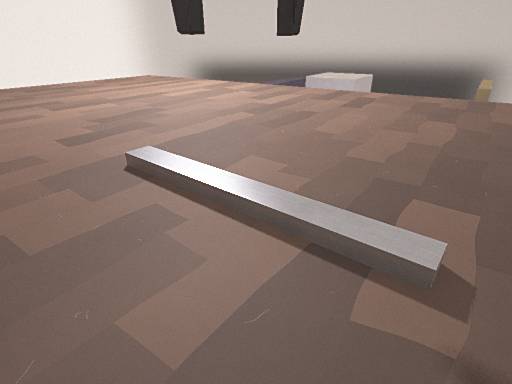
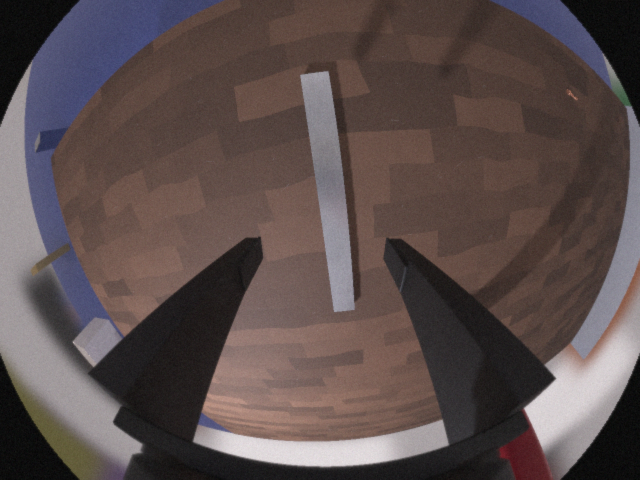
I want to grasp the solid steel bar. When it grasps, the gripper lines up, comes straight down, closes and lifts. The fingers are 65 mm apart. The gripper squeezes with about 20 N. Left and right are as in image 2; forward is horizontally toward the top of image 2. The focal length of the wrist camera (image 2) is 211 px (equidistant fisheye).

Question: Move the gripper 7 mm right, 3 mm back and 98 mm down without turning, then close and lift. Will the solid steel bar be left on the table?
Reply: No

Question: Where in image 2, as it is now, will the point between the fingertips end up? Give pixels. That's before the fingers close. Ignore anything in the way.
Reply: (330, 206)

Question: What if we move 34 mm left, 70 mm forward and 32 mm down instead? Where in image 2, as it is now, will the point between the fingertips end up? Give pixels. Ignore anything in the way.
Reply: (268, 119)

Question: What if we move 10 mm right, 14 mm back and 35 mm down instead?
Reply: (337, 244)

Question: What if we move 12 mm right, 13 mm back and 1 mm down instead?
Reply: (345, 269)

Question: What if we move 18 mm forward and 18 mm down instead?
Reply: (323, 206)
